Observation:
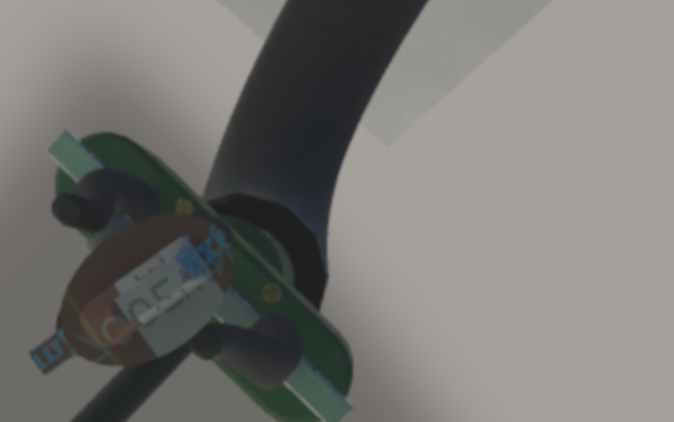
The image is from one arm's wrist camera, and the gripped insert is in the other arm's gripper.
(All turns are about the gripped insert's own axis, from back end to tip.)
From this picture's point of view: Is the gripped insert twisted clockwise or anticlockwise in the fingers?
clockwise
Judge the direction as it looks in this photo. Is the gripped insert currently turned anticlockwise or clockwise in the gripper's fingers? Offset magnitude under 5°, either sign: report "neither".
clockwise
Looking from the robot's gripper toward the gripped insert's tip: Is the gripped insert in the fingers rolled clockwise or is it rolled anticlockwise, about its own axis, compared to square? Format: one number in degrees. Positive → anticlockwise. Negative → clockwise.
+11
